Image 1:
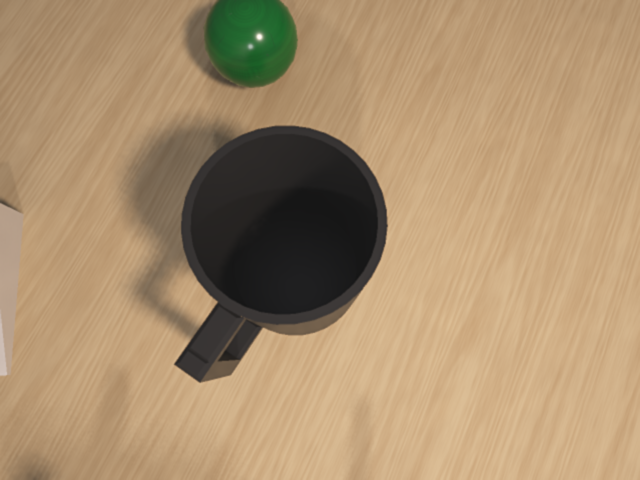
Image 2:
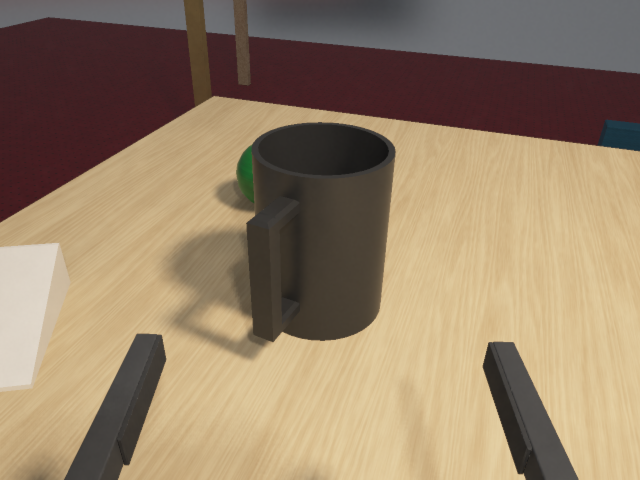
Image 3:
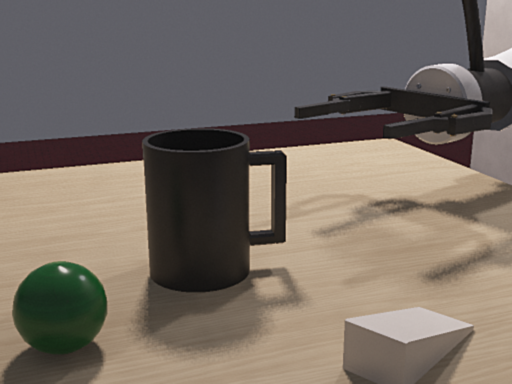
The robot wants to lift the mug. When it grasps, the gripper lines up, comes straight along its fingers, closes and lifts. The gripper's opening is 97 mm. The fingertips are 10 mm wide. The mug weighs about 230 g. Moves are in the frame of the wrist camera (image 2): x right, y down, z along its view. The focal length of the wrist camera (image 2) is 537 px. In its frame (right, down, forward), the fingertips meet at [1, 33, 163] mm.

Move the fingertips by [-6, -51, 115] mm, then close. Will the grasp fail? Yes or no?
No

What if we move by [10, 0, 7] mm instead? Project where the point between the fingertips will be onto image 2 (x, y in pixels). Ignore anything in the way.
[357, 345]

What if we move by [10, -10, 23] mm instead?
[351, 306]
